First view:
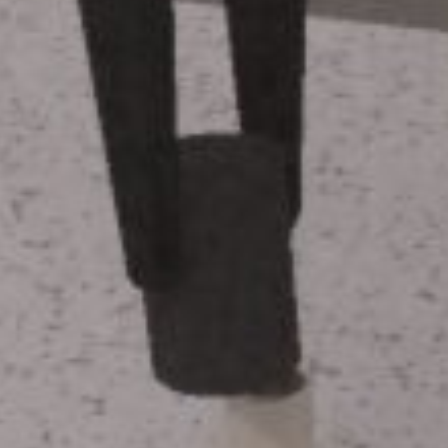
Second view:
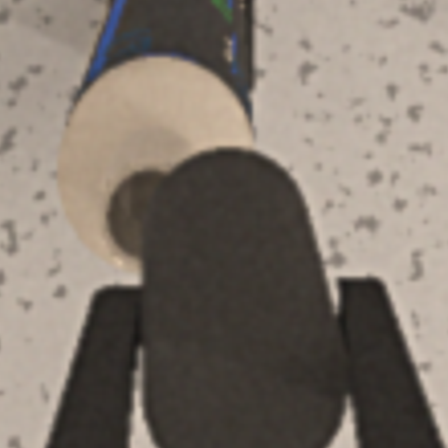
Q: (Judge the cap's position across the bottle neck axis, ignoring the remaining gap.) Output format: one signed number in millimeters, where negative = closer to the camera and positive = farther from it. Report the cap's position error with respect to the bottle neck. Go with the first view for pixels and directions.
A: -6

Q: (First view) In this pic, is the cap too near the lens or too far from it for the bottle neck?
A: Too near

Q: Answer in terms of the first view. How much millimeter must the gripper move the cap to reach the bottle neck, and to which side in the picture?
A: 5 mm to the right

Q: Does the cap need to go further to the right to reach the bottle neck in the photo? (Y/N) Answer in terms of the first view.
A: Y

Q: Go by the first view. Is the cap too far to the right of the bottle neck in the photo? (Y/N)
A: N

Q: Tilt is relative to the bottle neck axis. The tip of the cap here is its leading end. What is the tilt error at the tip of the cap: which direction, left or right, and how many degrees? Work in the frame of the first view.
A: Right, 6°

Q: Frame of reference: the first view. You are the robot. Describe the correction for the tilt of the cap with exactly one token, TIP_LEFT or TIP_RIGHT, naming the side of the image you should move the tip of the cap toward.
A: TIP_LEFT
